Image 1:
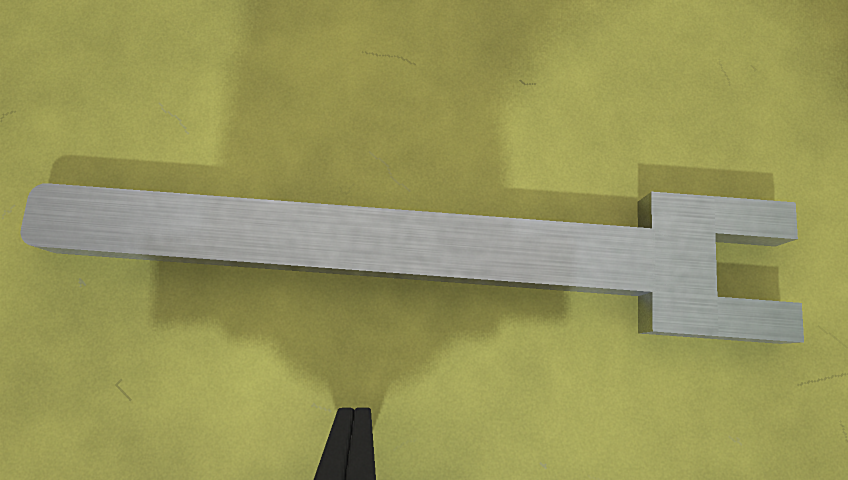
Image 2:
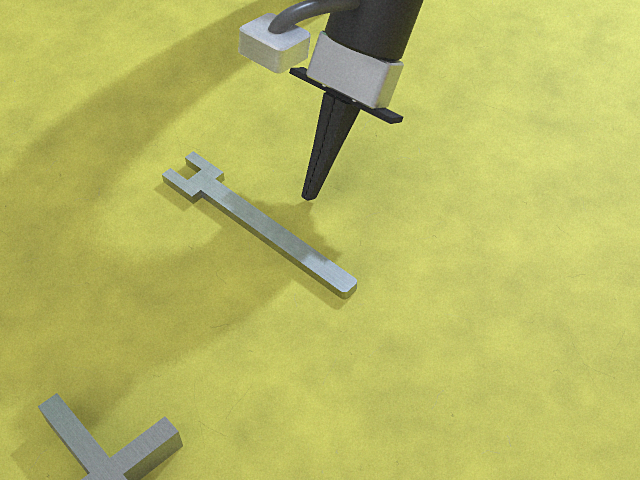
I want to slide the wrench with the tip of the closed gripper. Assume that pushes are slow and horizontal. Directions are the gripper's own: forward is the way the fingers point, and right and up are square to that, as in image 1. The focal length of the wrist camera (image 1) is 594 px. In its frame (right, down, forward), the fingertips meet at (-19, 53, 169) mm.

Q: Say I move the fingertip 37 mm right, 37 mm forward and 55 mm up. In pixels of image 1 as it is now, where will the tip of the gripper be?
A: (477, 201)

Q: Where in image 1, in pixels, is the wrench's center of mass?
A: (448, 248)

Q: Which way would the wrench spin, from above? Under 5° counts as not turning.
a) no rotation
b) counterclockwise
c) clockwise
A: a

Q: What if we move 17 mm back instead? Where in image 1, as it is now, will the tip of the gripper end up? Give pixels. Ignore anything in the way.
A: (350, 470)

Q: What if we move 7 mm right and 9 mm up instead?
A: (380, 397)
